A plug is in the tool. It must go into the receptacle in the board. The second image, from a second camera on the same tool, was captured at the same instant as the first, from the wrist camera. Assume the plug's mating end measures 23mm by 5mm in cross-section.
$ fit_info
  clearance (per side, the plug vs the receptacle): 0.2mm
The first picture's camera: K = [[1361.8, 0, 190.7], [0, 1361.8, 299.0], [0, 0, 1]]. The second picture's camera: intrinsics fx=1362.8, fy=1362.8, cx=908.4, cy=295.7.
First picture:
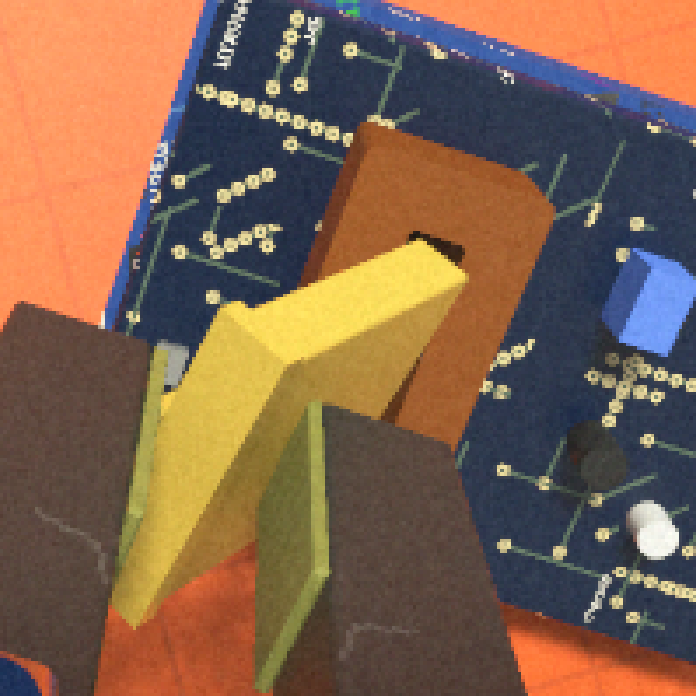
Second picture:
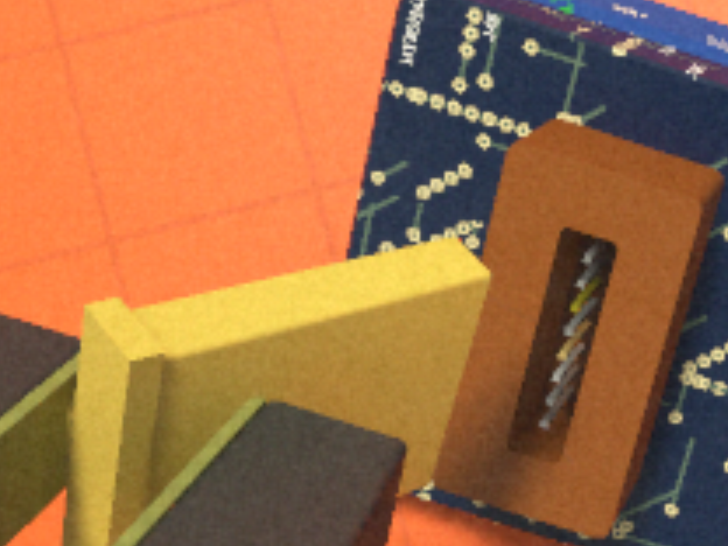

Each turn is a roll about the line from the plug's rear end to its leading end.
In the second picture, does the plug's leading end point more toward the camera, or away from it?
away

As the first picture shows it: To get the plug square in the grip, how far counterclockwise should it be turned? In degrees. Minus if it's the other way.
+5

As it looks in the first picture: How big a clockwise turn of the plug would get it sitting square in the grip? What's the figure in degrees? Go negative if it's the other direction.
-5
